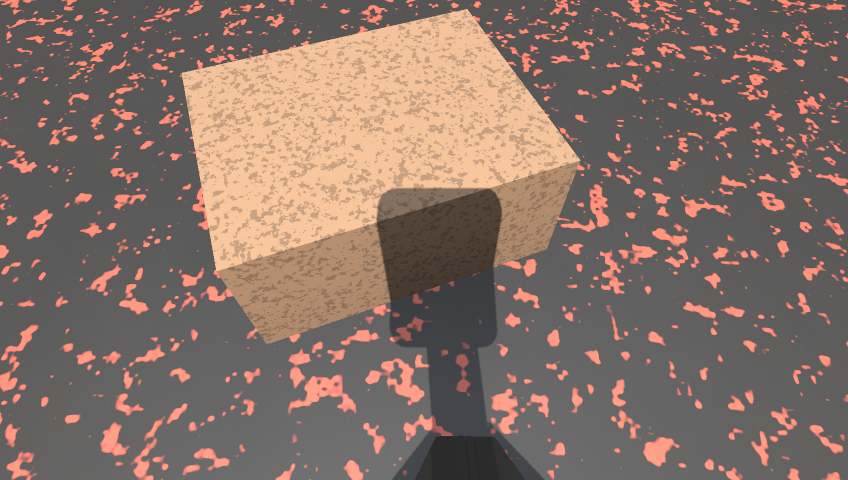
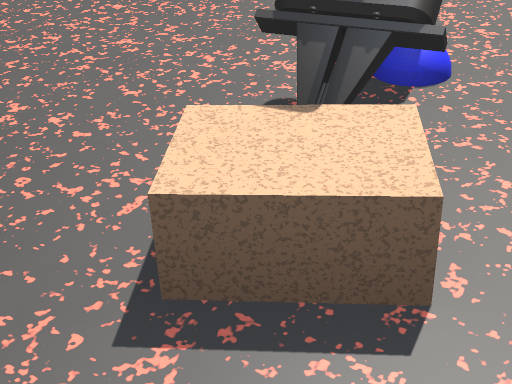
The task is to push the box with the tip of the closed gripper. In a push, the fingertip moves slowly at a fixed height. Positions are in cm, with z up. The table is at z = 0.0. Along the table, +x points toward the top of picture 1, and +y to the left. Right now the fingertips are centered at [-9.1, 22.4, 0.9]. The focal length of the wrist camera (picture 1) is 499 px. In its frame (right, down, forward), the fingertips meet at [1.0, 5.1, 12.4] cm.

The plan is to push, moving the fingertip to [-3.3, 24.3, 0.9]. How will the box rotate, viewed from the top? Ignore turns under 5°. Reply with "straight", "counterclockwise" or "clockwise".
straight
